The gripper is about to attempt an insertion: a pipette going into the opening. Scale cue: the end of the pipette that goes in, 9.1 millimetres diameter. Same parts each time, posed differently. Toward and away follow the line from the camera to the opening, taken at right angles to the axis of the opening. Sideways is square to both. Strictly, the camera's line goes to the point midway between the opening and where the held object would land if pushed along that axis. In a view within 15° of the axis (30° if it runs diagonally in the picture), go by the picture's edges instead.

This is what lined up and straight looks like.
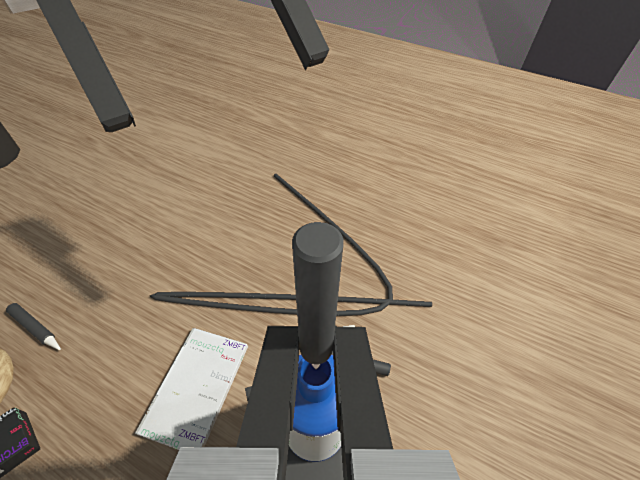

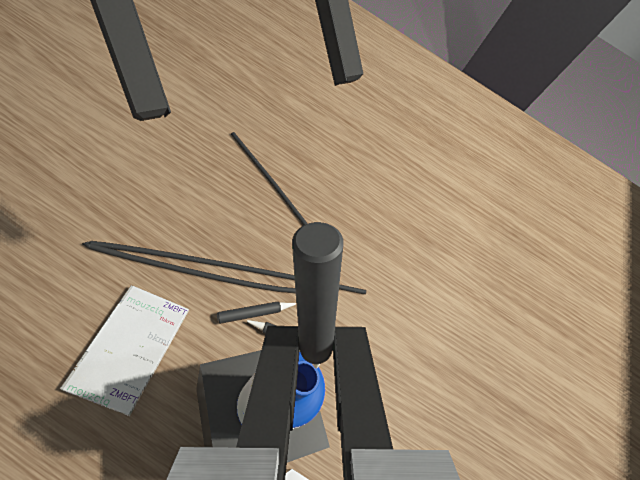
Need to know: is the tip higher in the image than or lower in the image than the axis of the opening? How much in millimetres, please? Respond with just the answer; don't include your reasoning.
0.3 mm lower

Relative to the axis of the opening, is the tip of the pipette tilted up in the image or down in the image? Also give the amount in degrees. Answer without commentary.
8 degrees down

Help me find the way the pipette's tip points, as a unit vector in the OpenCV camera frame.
[-0.01, 0.62, 0.79]

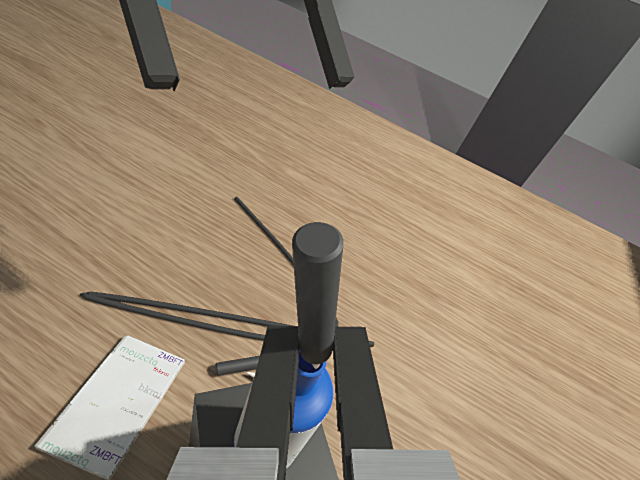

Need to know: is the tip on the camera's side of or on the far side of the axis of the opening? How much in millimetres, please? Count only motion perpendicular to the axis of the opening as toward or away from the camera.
3.3 mm to the camera's side

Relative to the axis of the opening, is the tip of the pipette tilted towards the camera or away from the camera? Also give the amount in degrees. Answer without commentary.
14 degrees away

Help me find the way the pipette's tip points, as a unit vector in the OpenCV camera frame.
[-0.01, 0.62, 0.79]

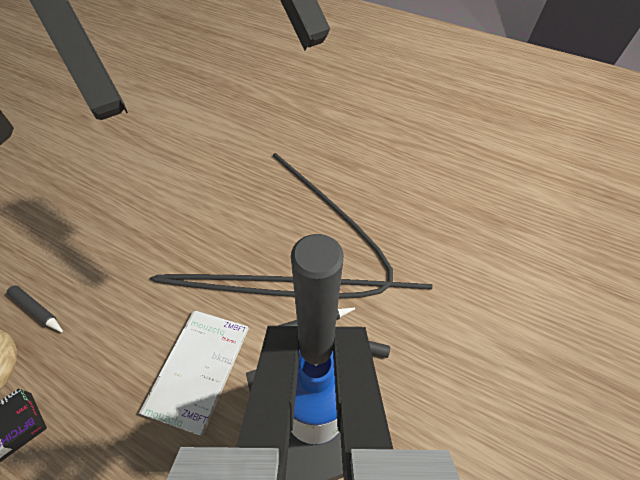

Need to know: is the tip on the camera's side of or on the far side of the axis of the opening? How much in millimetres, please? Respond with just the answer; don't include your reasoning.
1.0 mm to the camera's side

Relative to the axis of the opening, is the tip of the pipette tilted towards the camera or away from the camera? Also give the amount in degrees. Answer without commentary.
0 degrees

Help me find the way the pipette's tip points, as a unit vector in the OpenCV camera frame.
[-0.01, 0.57, 0.82]

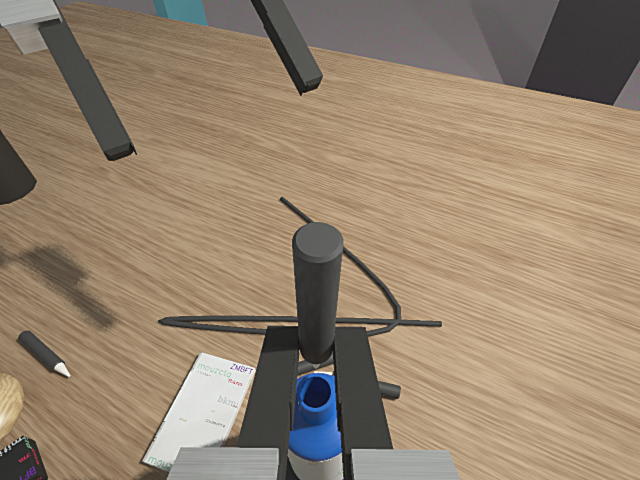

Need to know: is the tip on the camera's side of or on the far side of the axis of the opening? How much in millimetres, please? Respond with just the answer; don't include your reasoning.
7.1 mm to the far side

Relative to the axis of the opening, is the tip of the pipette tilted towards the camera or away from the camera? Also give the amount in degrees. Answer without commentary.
4 degrees away

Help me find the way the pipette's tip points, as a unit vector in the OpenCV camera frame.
[-0.01, 0.62, 0.79]

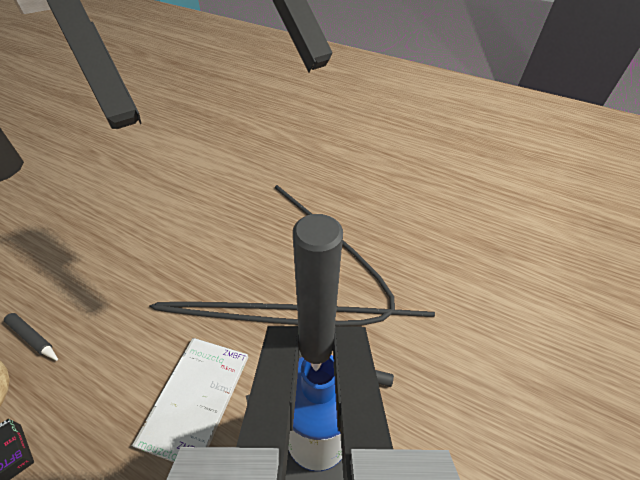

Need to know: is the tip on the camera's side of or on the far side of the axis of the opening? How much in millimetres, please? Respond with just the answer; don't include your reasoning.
0.4 mm to the camera's side

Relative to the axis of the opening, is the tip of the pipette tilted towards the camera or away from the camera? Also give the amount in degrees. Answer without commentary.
0 degrees

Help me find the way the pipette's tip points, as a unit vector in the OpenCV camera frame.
[-0.01, 0.65, 0.76]

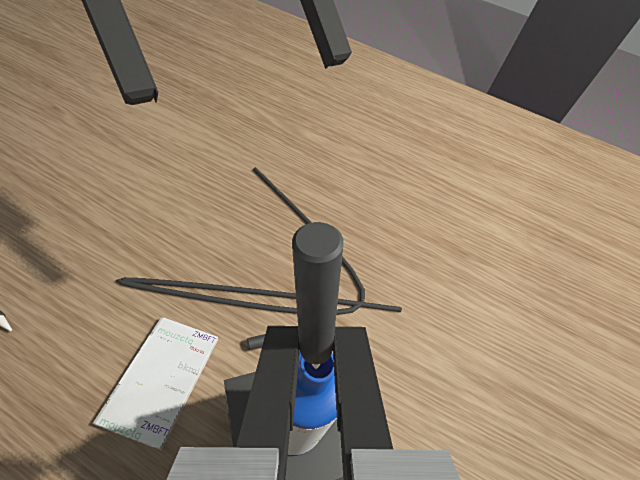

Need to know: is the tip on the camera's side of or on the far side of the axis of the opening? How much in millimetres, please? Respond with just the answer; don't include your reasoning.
3.9 mm to the camera's side

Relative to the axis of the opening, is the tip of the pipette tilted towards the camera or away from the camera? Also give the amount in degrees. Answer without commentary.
3 degrees away

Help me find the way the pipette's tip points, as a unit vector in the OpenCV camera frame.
[-0.01, 0.62, 0.79]
